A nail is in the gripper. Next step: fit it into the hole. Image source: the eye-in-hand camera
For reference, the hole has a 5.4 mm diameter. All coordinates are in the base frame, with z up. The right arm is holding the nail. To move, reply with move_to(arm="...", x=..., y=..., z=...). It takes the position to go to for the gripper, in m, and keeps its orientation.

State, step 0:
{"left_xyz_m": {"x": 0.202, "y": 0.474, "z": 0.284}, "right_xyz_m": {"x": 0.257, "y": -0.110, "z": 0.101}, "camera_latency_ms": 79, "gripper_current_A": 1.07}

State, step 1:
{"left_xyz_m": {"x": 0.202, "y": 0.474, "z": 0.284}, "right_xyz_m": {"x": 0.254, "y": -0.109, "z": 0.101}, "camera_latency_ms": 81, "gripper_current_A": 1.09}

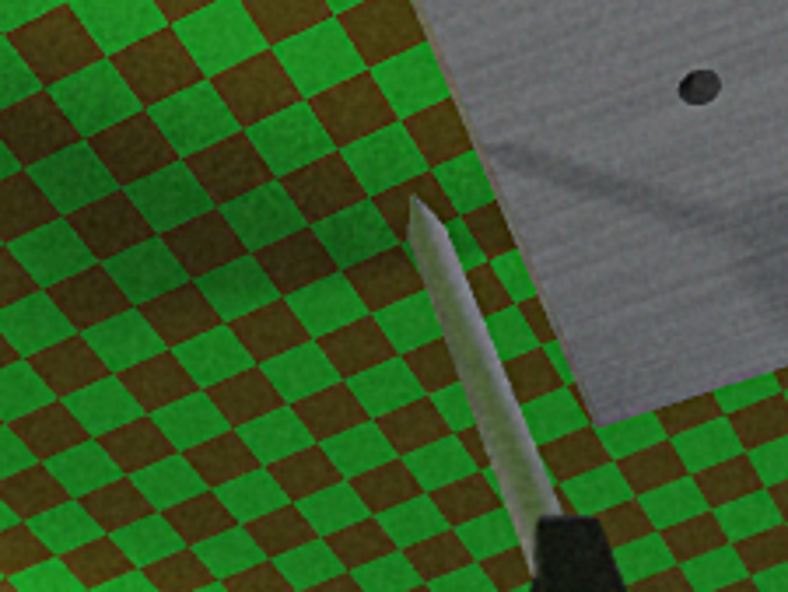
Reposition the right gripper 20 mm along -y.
move_to(arm="right", x=0.254, y=-0.129, z=0.101)
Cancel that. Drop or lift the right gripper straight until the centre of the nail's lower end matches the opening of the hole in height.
move_to(arm="right", x=0.254, y=-0.109, z=0.085)
